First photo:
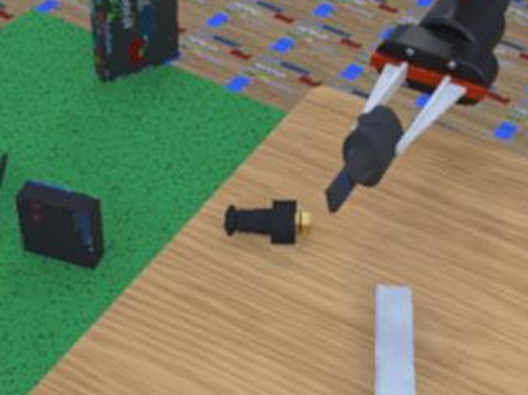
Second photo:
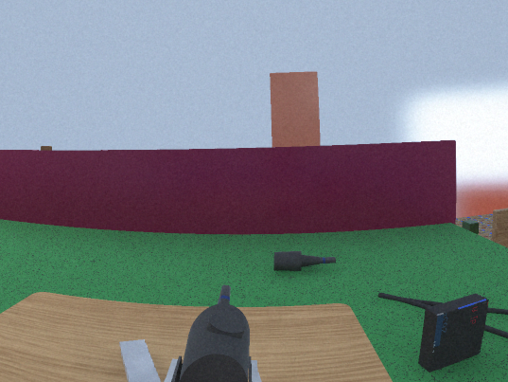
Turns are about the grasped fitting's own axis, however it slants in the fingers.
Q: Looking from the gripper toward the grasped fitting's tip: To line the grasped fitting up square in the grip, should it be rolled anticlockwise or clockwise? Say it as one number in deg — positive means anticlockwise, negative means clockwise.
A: 16
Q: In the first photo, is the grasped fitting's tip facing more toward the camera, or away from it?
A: Toward
